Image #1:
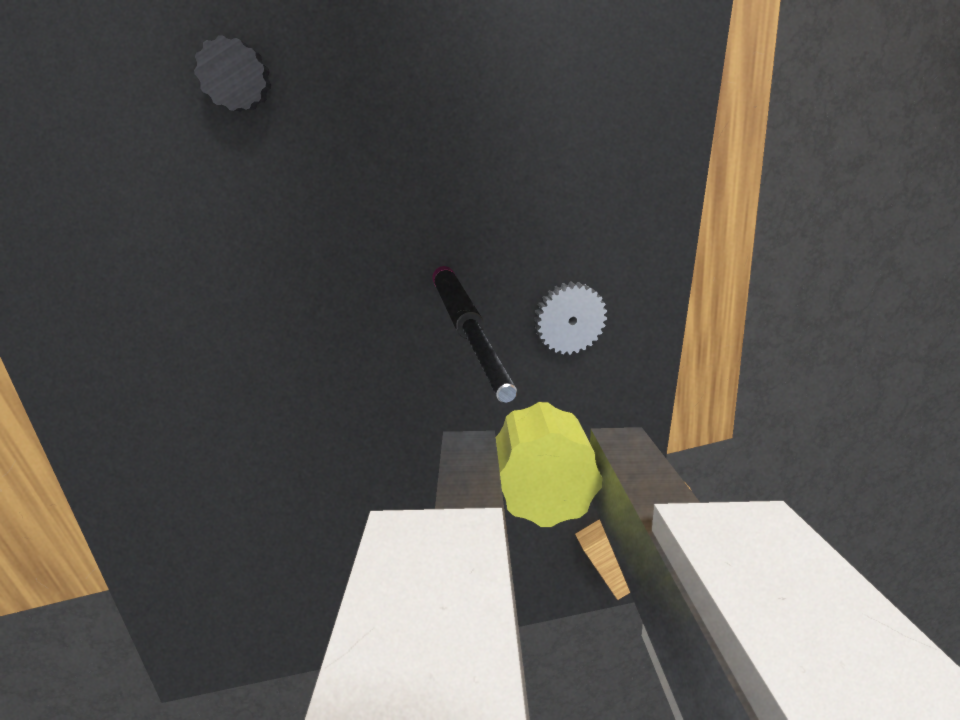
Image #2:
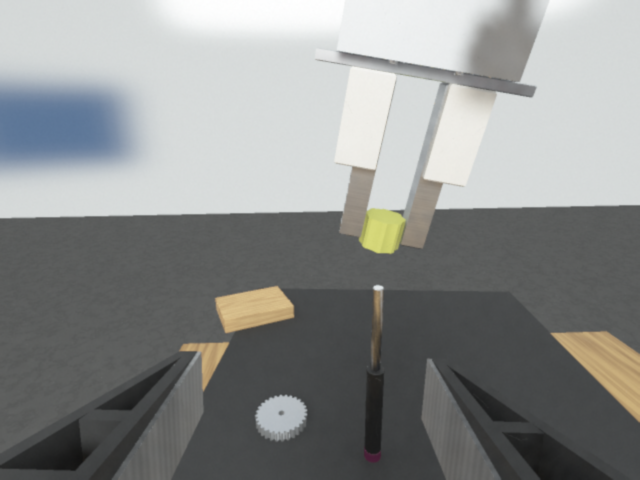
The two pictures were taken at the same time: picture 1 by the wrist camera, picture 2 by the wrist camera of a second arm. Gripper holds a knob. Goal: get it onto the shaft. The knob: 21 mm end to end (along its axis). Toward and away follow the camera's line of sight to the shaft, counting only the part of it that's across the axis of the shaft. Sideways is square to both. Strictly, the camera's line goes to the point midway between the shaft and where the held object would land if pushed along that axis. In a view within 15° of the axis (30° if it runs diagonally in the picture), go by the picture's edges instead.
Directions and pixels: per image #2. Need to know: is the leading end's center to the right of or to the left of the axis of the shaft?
left
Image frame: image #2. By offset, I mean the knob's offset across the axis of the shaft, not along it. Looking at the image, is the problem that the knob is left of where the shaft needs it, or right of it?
It's left of it.
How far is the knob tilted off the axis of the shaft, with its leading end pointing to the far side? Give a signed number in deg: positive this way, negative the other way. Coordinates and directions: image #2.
+7
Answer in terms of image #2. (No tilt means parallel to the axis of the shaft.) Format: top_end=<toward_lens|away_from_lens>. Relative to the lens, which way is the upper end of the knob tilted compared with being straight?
top_end=toward_lens
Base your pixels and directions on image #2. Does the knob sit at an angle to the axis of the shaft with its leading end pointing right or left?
left
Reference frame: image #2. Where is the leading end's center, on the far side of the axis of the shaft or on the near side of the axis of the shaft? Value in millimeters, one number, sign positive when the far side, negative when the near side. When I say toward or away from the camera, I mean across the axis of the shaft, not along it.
0
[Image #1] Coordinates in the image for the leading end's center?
(539,444)
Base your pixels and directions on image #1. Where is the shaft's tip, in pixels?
(507,394)
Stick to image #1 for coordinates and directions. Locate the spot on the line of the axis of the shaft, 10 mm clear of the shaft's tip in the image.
(515,408)
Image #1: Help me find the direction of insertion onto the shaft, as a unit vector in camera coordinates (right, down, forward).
[-0.21, -0.41, 0.89]
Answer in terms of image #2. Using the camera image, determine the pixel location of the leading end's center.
(378,244)
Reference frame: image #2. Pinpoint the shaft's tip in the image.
(378,287)
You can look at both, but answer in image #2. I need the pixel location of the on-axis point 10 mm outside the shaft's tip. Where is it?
(378,274)
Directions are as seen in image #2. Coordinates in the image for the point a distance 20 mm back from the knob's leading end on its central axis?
(385,216)
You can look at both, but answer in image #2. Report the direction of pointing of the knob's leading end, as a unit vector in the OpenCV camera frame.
[-0.15, 0.89, 0.44]
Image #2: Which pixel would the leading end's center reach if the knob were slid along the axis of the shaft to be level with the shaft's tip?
(376,287)
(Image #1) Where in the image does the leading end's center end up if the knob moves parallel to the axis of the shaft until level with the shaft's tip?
(510,393)
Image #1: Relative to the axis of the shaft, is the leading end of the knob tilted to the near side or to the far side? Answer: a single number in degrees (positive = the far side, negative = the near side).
+12
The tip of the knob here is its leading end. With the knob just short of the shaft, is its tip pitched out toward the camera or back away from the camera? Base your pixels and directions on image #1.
Back away from the camera
